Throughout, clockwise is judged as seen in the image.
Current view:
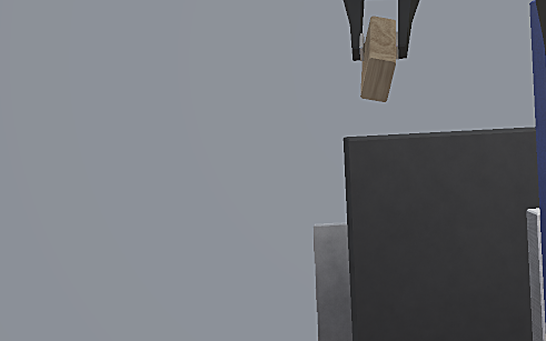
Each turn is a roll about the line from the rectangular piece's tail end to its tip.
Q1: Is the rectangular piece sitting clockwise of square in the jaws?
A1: Yes
